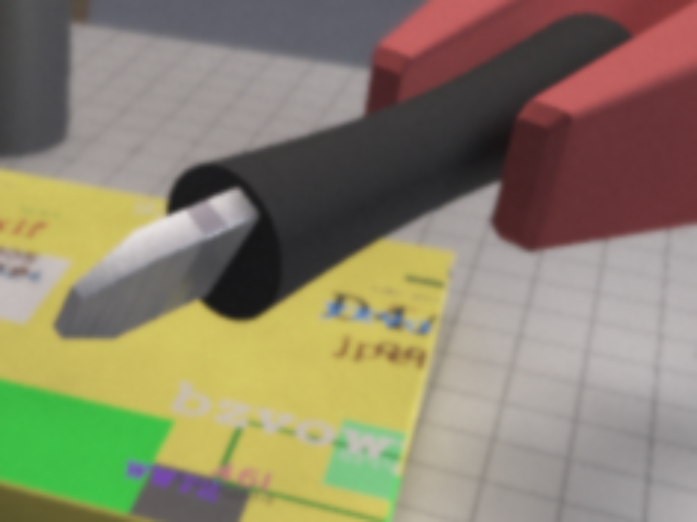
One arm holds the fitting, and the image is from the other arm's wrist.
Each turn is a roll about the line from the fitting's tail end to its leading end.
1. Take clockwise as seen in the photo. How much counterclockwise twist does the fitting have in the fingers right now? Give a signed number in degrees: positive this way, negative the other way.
-27.4

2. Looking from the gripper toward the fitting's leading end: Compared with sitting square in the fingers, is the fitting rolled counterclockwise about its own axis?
Yes

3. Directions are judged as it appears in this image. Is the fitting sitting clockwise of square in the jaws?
Yes

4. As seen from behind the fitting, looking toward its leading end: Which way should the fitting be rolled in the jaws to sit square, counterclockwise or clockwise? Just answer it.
Clockwise
